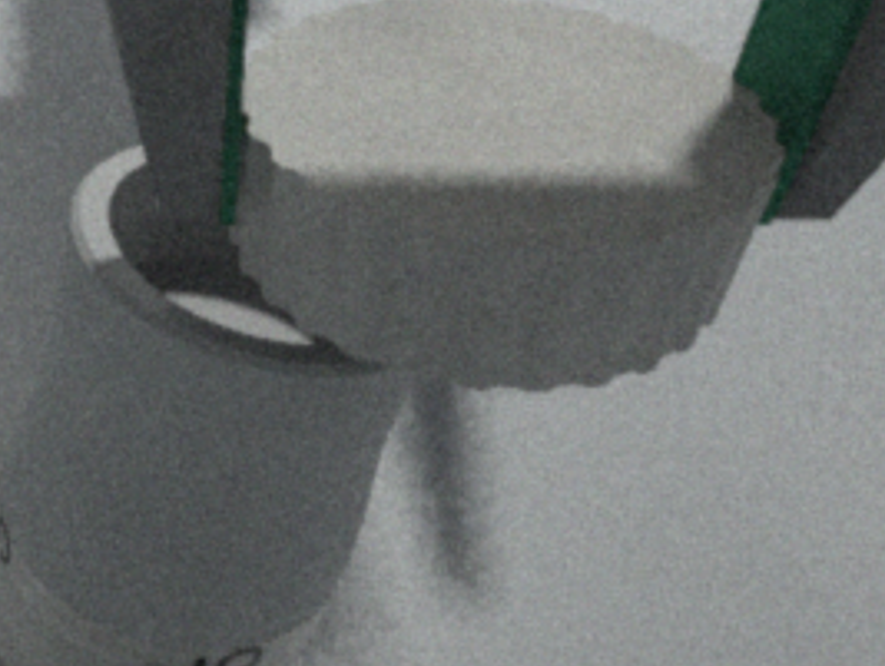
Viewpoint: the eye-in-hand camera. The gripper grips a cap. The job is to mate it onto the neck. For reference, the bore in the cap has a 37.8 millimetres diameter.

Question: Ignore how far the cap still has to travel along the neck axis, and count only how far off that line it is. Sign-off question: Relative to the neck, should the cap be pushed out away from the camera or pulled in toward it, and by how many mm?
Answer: Out away from the camera, 1.0 mm
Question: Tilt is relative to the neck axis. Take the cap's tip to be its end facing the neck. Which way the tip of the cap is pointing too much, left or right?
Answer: It points too much to the right.
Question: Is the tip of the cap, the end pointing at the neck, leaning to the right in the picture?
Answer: Yes
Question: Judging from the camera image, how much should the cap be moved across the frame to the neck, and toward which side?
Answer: 16.9 mm toward the left
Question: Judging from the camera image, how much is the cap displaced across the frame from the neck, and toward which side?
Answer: 16.9 mm toward the right
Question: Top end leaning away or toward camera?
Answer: toward
